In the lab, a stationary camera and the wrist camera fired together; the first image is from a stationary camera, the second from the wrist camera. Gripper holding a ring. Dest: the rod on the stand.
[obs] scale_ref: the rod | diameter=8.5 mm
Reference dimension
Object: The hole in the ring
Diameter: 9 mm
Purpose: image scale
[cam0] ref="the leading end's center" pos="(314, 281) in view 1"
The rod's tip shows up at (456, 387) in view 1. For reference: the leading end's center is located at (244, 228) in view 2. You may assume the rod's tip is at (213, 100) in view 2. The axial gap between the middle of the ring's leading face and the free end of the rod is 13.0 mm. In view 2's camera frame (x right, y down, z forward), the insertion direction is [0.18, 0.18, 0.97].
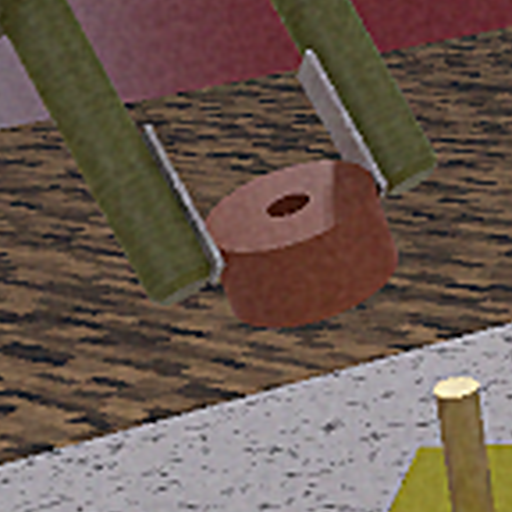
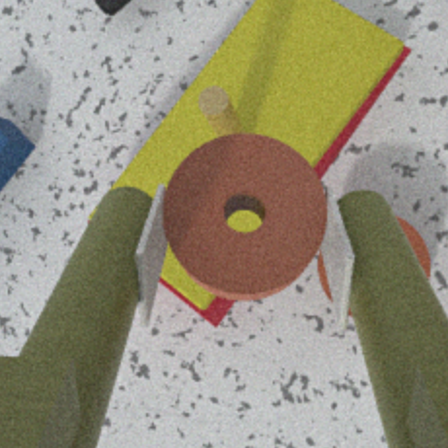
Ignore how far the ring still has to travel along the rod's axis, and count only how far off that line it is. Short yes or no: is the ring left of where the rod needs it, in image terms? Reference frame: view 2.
No
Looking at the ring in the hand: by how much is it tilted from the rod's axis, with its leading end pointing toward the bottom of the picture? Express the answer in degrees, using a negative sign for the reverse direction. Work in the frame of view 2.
0.4
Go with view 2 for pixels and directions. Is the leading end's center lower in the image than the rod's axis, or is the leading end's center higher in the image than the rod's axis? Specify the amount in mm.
39 mm lower
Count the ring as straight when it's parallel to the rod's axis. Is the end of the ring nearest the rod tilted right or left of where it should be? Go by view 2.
left
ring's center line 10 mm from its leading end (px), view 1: (300, 238)
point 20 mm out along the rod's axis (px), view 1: (442, 293)
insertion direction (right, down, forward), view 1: [0.11, 0.92, 0.38]
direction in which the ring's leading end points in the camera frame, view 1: [0.26, 0.85, 0.45]
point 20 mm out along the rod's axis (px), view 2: (195, 68)
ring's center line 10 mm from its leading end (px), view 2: (244, 219)
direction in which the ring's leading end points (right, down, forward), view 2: [0.01, 0.19, 0.98]
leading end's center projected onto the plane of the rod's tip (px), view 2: (252, 237)
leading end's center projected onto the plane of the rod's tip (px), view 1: (324, 339)
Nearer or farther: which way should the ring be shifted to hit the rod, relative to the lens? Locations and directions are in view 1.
Nearer
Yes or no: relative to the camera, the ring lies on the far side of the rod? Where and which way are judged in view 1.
Yes
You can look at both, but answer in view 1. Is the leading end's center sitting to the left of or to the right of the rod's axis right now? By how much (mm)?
24 mm left
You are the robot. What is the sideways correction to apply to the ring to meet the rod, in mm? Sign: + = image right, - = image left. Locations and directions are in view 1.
+24 mm
